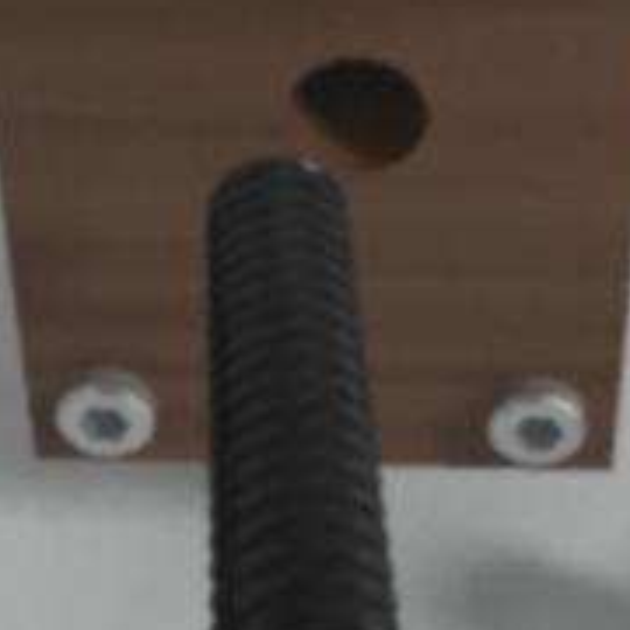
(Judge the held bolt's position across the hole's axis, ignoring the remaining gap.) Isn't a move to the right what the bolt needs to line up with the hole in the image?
Yes

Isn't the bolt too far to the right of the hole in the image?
No

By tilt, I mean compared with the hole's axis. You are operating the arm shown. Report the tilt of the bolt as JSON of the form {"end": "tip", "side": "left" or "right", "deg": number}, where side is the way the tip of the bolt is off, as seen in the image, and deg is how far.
{"end": "tip", "side": "left", "deg": 6.7}

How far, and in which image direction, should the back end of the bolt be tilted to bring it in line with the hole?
6.7° to the left

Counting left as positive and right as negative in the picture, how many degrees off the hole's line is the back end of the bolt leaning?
-6.7°
